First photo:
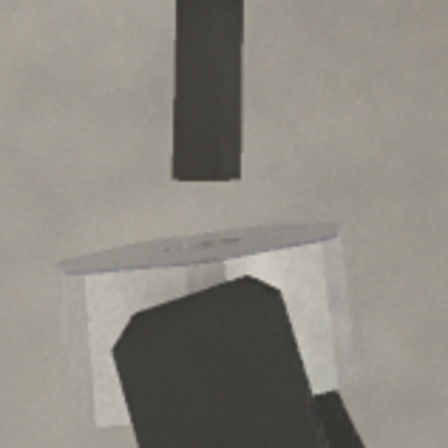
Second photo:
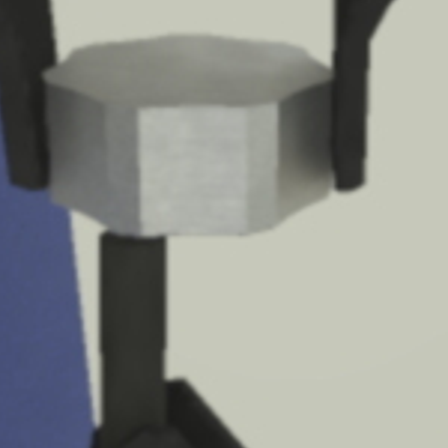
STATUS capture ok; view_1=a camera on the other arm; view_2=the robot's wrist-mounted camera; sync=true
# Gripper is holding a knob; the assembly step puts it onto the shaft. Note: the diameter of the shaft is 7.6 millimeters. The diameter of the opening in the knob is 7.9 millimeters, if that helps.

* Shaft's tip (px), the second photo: (132, 235)

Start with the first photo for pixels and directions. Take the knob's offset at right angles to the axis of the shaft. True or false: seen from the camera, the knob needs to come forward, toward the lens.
False

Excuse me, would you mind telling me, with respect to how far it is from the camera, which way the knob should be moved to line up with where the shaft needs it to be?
Farther from the camera
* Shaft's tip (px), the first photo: (206, 179)
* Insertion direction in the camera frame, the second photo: [-0.02, 0.98, 0.19]
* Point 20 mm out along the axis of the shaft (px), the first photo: (202, 374)
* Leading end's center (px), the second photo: (191, 184)
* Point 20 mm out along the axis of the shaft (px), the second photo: (132, 57)
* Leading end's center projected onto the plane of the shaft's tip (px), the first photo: (204, 182)
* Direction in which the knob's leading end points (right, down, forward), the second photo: [-0.02, 0.95, 0.31]

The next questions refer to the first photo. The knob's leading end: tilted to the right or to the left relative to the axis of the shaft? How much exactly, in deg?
7 degrees left

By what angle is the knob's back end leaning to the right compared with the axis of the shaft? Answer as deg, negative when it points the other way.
+7
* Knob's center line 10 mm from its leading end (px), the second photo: (190, 97)
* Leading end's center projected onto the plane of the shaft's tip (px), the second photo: (191, 238)
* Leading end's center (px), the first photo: (203, 244)

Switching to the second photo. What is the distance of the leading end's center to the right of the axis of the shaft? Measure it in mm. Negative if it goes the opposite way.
+6.5

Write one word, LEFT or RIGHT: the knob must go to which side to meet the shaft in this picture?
LEFT
